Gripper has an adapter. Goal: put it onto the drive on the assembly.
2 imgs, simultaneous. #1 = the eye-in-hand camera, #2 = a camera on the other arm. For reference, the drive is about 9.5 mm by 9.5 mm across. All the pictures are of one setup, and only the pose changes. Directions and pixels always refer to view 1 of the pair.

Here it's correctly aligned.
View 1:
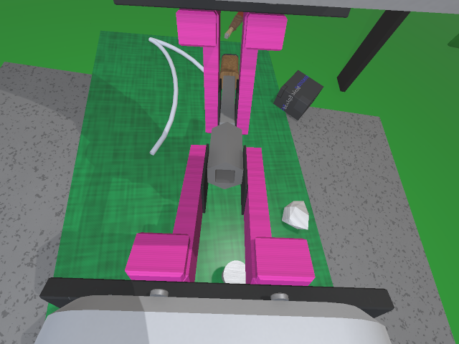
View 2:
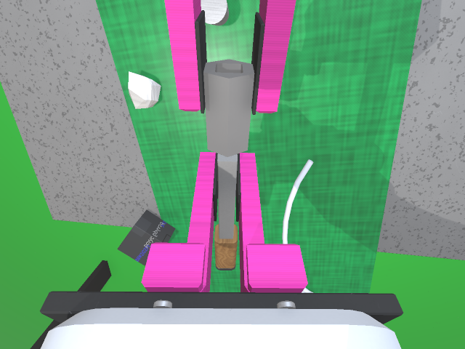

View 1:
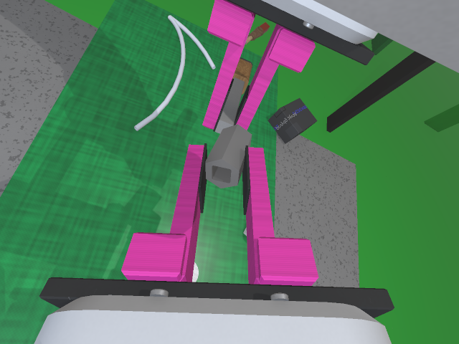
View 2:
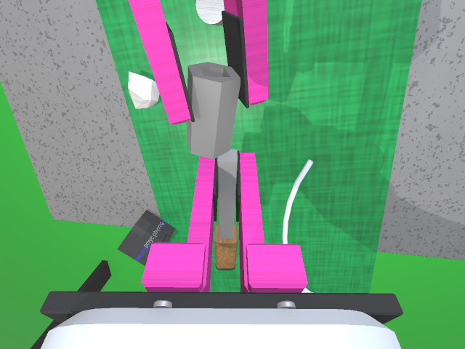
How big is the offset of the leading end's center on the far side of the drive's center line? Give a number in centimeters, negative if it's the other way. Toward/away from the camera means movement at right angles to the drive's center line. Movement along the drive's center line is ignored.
0.07
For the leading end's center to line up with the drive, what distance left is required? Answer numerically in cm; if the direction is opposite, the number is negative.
0.91
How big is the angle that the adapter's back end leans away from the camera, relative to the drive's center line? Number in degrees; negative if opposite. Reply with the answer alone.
-1
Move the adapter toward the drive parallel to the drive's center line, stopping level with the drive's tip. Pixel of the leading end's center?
(237, 133)
